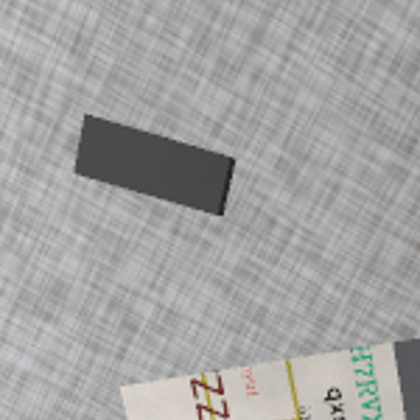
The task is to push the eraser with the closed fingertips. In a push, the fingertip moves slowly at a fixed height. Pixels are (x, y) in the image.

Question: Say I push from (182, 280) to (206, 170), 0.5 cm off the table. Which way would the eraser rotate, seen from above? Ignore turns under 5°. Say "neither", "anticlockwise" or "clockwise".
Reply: anticlockwise
